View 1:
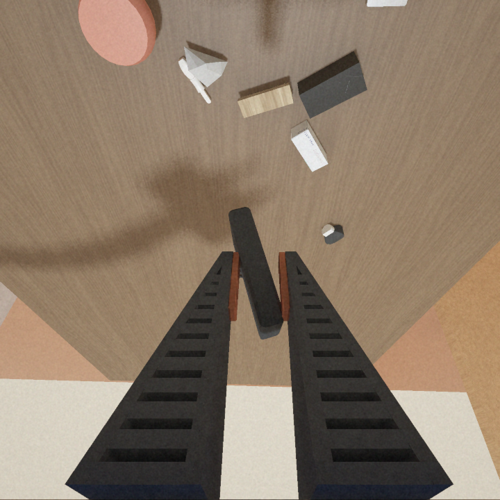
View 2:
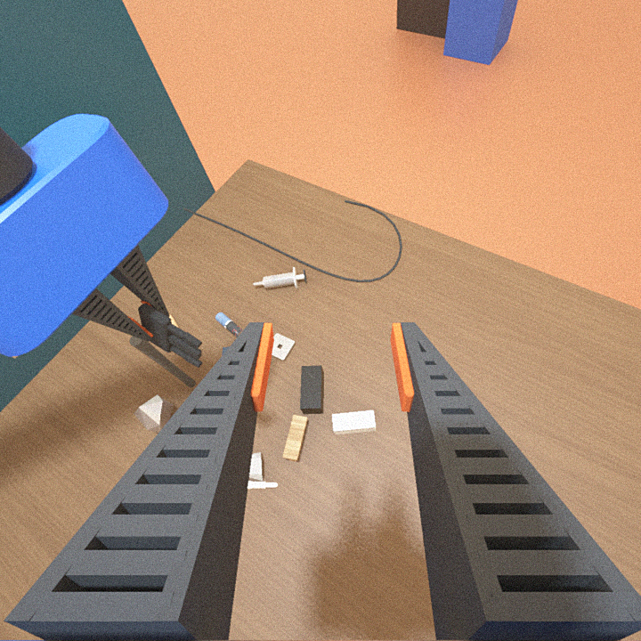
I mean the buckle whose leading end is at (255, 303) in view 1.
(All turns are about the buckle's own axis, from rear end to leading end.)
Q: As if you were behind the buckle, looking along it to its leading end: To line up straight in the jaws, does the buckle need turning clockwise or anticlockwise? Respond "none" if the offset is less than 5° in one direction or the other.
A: clockwise

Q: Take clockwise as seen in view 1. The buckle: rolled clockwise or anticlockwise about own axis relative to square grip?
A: anticlockwise

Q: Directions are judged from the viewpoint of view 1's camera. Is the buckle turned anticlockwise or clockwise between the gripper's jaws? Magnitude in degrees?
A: 16.1° anticlockwise

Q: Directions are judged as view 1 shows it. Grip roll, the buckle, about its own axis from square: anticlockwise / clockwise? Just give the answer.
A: anticlockwise

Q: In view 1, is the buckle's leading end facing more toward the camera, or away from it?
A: away
